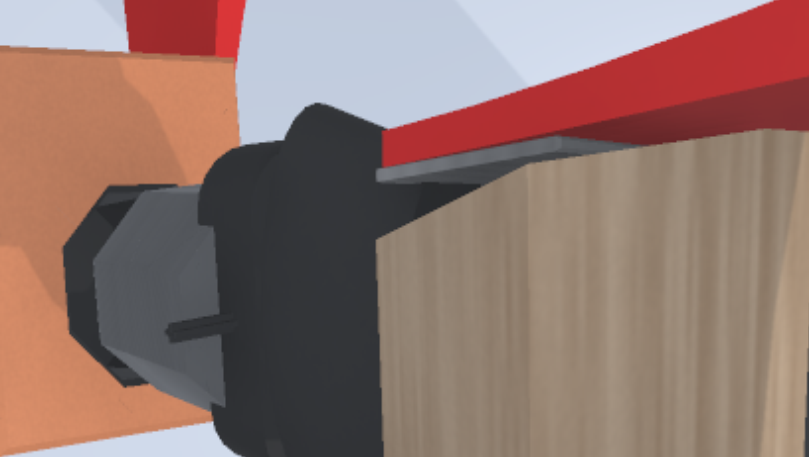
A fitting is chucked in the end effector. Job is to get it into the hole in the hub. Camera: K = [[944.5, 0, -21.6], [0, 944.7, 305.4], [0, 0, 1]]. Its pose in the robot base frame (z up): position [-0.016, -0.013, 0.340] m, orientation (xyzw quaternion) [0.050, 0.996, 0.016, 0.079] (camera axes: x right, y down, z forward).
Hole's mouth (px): (150, 283)
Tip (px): (171, 283)
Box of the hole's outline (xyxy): [69, 190, 224, 378]
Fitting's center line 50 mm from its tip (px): (470, 343)
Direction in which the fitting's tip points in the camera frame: [-0.33, -0.13, 0.93]
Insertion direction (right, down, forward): [-0.44, 0.02, 0.90]
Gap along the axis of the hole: 7.6 mm
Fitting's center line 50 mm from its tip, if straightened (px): (521, 258)
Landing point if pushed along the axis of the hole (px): (138, 285)

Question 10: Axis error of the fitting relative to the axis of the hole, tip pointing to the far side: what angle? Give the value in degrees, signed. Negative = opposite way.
7

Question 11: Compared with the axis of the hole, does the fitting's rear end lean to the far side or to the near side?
Near side

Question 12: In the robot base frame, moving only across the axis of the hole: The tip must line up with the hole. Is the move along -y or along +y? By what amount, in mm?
-y, 0.1 mm

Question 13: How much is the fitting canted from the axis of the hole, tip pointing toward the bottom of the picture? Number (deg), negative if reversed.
-8

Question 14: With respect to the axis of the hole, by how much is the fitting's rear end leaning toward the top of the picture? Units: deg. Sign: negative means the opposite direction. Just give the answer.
-8

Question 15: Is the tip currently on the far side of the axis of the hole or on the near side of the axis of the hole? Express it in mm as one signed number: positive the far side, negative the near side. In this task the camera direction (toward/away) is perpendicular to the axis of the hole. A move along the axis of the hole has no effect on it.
-2.2

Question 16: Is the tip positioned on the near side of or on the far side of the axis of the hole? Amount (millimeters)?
Near side, 2.2 mm

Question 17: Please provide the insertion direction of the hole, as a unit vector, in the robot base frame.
[0.58, 0.00, -0.82]
